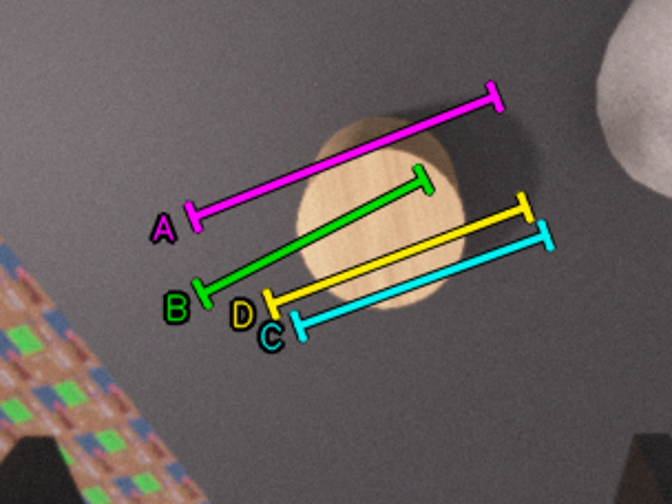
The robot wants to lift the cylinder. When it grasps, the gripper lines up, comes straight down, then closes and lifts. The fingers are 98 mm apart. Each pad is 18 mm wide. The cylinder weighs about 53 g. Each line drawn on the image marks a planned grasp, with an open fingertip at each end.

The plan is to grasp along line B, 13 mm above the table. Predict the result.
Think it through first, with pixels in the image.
Open fingertips: (202, 293) and (423, 179)
Way in: a finger hits the cylinder at (415, 180).
Answer: A finger hits the cylinder on the way in.
